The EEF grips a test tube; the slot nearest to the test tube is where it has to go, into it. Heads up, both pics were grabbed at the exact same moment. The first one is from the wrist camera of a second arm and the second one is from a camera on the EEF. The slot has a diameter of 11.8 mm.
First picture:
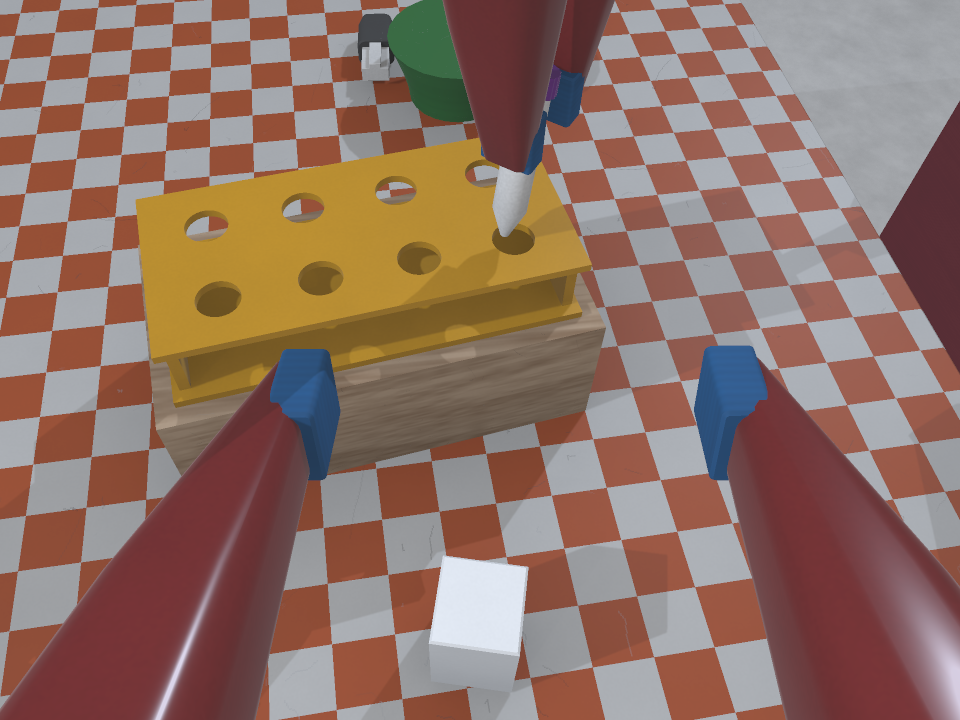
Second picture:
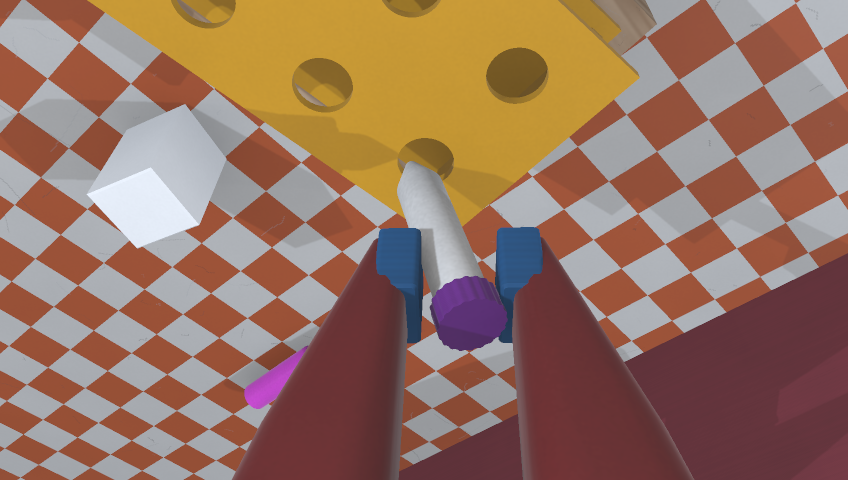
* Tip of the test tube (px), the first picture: [504, 234]
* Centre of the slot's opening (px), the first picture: [513, 238]
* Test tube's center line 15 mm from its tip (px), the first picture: [514, 185]
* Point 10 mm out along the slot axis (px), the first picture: [515, 212]
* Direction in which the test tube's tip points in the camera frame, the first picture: [-0.14, 0.74, 0.66]
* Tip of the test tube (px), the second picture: [411, 165]
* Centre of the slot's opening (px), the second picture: [425, 162]
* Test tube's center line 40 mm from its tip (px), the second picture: [462, 299]
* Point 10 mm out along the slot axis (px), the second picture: [424, 191]
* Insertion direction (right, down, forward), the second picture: [0.03, -0.65, 0.76]
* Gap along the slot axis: 3.3 mm
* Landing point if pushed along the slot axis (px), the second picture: [411, 156]
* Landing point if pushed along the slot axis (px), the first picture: [503, 243]
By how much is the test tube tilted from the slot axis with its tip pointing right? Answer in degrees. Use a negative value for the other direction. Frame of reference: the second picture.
-14.6
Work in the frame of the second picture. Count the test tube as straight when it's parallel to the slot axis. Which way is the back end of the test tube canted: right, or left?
It's canted right.
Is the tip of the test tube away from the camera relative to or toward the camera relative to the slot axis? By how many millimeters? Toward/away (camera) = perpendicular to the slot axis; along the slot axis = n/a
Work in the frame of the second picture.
Toward, 1.2 mm
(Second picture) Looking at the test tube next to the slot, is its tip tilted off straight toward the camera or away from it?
Its tip is tilted off away from the camera.
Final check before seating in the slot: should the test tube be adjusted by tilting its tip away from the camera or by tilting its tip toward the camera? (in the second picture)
It should be adjusted by tilting its tip 2.0° toward the camera.
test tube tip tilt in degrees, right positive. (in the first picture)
-5.8
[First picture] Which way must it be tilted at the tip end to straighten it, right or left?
right
